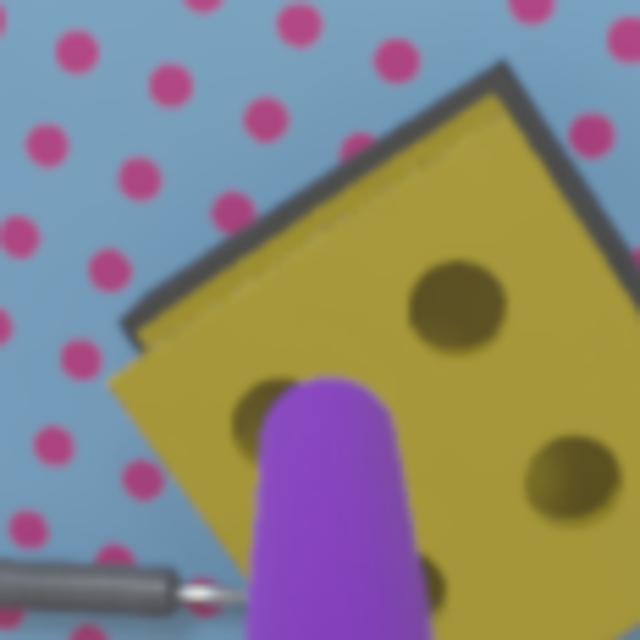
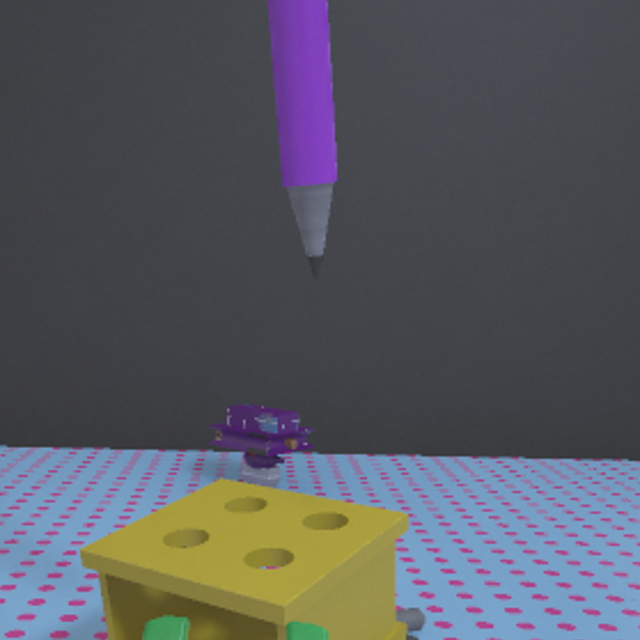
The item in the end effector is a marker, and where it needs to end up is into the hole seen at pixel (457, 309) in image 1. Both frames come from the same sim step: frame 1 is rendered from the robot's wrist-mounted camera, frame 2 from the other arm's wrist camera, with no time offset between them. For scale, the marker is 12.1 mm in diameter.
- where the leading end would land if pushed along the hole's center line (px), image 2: (325, 551)
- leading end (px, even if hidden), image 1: (327, 396)
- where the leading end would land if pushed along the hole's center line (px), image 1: (344, 286)
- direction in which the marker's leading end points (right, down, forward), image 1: [-0.06, -0.32, 0.95]
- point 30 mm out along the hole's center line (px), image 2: (261, 447)
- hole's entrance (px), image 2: (268, 558)
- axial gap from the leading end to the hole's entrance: 69 mm
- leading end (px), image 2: (316, 278)
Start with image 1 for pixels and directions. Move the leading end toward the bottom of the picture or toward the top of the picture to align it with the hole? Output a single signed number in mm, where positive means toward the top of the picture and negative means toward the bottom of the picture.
-3
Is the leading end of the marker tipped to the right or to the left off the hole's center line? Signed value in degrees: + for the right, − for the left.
-2
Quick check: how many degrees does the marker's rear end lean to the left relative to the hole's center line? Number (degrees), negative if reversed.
-2
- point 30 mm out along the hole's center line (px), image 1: (465, 352)
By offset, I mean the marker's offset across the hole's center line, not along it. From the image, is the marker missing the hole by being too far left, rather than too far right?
Yes
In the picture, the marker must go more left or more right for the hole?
More right
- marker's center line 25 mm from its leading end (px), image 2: (308, 158)
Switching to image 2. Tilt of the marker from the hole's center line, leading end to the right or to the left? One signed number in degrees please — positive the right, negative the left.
2
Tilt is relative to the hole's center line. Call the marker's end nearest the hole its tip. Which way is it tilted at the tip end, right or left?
right
